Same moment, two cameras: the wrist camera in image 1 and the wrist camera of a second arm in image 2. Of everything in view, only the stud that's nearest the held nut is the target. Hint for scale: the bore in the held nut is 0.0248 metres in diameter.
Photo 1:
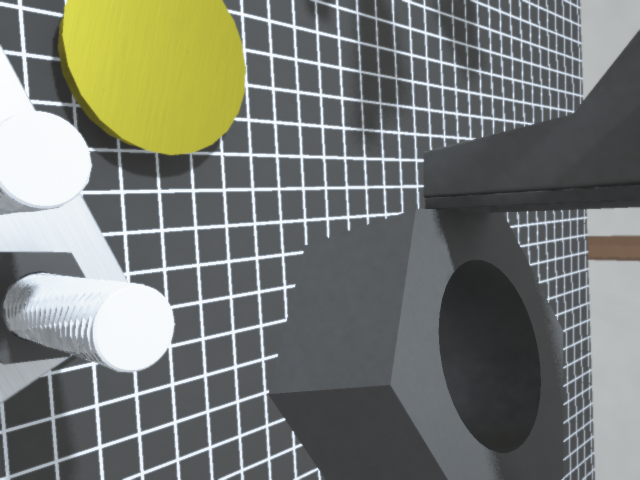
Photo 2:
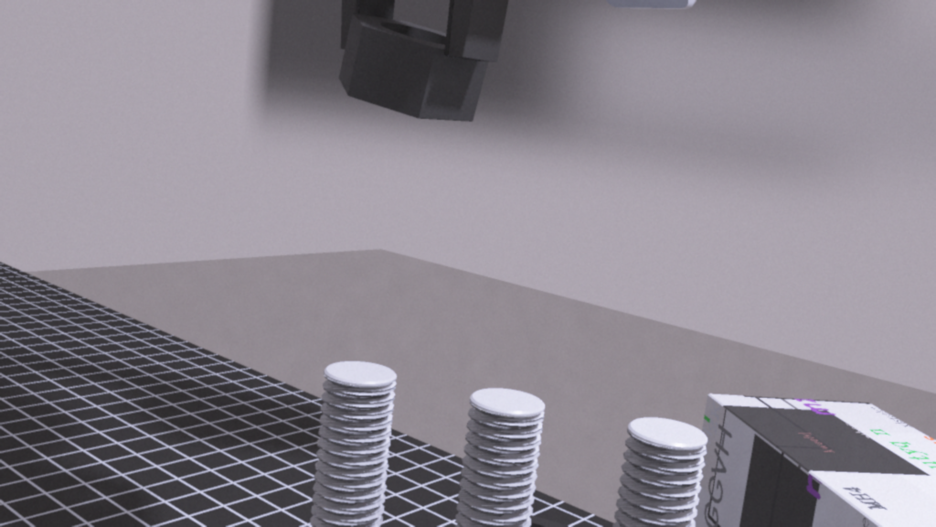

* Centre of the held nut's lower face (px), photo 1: [376, 365]
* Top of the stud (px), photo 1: [136, 328]
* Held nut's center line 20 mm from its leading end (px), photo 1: [491, 352]
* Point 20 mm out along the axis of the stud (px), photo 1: [175, 337]
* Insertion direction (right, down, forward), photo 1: [-0.70, 0.00, 0.72]
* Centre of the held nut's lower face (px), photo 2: [404, 100]
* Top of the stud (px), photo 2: [360, 371]
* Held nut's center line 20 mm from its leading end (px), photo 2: [420, 35]
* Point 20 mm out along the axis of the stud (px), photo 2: [366, 310]
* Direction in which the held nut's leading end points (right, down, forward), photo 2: [-0.25, 0.91, 0.33]
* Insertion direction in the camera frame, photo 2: [-0.11, 0.98, 0.17]
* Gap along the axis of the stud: 86.3 mm
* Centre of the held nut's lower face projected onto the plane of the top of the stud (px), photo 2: [378, 373]
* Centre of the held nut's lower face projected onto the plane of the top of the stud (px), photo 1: [122, 314]
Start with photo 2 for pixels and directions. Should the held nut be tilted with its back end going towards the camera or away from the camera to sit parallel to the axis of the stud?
Away
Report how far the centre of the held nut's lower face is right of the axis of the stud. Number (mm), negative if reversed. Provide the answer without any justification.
5.6
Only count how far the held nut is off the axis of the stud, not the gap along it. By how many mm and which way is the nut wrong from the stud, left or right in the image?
5.6 mm right
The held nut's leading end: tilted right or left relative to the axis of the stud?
Left
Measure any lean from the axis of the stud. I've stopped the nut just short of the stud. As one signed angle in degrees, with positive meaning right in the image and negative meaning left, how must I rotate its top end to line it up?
-8°
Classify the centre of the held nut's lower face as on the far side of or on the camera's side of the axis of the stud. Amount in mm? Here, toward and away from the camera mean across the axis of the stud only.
Camera's side, 0.5 mm
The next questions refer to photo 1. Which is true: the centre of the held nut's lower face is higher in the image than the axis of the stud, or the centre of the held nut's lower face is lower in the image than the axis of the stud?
Higher
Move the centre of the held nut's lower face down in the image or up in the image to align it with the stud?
Down
